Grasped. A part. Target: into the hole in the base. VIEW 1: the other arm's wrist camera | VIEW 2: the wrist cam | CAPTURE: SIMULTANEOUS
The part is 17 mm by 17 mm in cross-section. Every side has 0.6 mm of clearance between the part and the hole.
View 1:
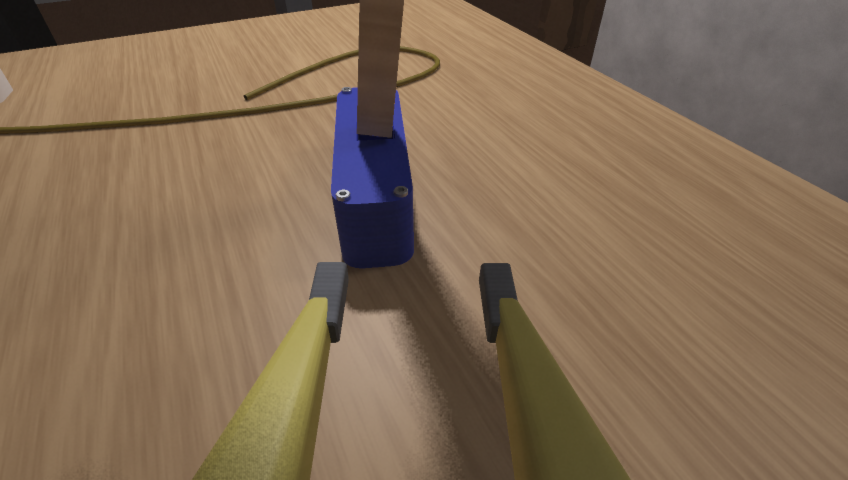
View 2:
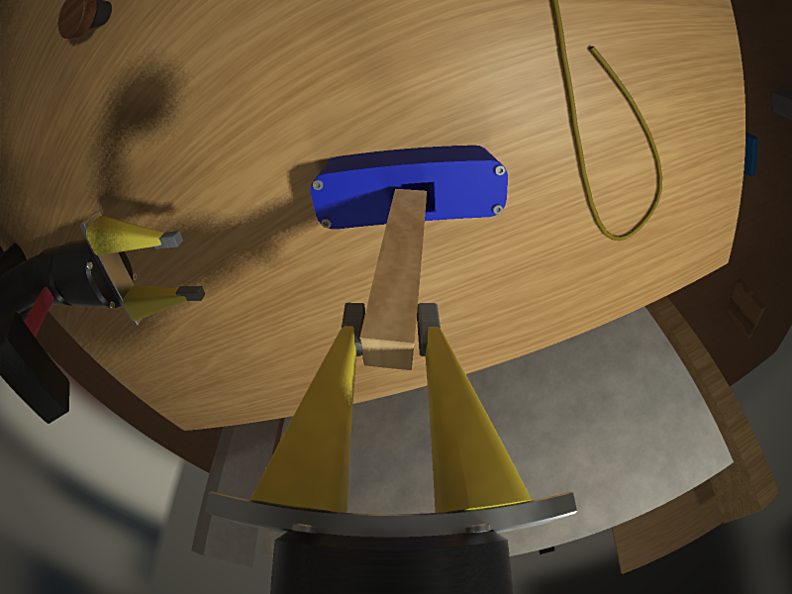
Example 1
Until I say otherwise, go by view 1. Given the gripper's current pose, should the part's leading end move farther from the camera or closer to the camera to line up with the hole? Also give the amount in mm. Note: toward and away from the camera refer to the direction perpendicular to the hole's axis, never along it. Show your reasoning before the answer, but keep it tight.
View 1: leading end at (375, 126), hole at (375, 130)
View 2: leading end at (410, 202), hole at (418, 198)
Let g be the gap along the axis, d the offset away from view 1's camera, and s the offset to the right in view 1
s ≈ 0.3 mm
In view 1 it looks 1.9 mm out along the axis: 0.88 g + 0.48 d = 1.9
In view 2 it looks -4.7 mm across the axis (right is positive): 1.0 d - 0.08 s = -4.7
Solving: g = 4.7 mm, d = -4.7 mm
Answer: Farther, 4.7 mm

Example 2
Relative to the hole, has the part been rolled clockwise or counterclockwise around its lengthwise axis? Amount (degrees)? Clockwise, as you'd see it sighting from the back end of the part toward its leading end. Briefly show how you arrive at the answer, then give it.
Across its leading end, its midline runs from (359, 124) to (391, 128)
Matched to the hole, that would run from (359, 125) to (391, 126)
So it's rolled about 6° clockwise
Answer: Clockwise, 6°

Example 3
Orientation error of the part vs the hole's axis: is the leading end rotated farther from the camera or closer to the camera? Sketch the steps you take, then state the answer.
If it were straight, the part would be seen about 61° from end-on
It's seen about 54° from end-on
Its back end leans 61 - 54 = 7° closer to the camera, so its leading end points farther from the camera
Answer: Farther

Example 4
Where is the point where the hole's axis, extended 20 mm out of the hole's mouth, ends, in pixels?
(372, 93)

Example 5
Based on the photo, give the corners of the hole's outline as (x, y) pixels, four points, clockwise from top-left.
(357, 122), (392, 120), (394, 138), (357, 140)

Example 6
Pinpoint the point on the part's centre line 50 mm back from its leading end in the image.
(381, 26)

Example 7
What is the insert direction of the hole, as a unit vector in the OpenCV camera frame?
[0.00, 0.74, 0.68]

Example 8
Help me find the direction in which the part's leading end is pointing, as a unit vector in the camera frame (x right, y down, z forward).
[-0.13, 0.65, 0.75]

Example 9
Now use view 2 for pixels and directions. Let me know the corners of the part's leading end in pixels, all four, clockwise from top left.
(396, 189), (425, 191), (424, 215), (396, 213)

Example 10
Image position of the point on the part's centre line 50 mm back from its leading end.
(401, 261)

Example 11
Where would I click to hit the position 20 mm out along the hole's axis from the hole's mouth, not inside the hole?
(420, 213)

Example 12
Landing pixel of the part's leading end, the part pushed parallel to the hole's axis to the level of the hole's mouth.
(410, 199)

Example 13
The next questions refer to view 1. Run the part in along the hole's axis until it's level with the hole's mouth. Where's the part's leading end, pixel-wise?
(376, 134)
